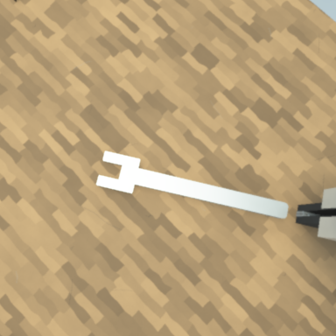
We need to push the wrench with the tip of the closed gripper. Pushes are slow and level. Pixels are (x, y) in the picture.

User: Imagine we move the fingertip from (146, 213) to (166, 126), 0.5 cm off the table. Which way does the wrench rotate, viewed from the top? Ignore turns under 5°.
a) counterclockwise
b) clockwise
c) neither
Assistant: b

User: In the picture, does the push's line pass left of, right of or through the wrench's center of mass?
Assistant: Left of it
